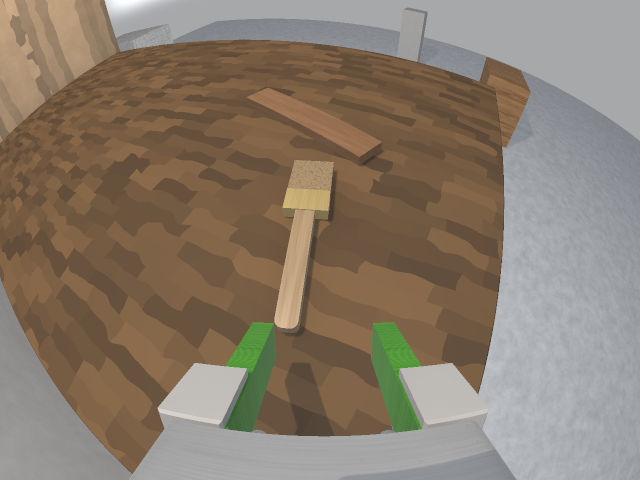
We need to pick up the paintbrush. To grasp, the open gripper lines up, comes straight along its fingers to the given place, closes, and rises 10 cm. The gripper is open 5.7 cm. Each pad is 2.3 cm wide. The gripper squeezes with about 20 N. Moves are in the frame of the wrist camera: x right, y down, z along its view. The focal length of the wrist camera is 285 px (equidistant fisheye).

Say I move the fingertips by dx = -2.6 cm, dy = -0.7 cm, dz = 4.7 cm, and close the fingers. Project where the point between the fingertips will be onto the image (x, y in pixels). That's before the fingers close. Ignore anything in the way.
(287, 310)

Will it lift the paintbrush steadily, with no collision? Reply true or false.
true
